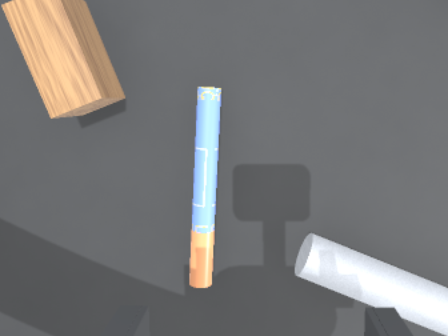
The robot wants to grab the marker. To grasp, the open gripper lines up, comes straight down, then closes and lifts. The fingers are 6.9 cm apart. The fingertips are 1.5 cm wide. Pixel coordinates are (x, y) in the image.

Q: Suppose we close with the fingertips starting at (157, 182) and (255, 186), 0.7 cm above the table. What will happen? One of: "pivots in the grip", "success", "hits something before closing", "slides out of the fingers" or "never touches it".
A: success
